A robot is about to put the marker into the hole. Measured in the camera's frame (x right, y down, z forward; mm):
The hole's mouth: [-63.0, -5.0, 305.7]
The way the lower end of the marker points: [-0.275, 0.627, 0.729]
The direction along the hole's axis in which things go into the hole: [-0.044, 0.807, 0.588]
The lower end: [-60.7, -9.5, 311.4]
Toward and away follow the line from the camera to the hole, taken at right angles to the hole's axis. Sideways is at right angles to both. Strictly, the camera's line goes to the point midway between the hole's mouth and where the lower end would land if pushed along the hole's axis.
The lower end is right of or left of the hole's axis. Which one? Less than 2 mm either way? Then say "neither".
right
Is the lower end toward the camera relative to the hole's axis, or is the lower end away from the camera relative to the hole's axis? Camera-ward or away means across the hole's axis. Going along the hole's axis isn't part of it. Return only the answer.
away
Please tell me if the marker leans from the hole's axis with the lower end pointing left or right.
left
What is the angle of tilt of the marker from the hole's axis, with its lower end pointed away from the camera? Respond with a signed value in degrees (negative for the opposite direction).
15.5
